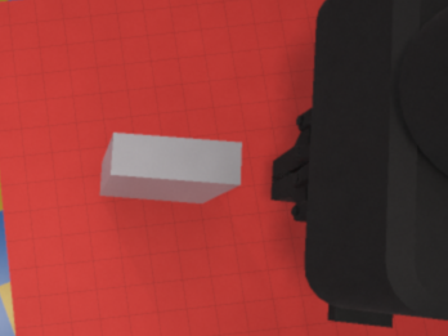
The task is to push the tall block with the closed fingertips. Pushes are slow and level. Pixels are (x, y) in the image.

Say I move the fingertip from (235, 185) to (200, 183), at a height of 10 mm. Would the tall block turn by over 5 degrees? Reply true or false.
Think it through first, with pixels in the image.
In the image, it goes mostly left.
The center of mass is at (162, 172). Projected to the push's height, it's at (154, 179).
The push's line passes through the center of mass.
Pushing left, through the center of mass, slides it with almost no turn.
Answer: false
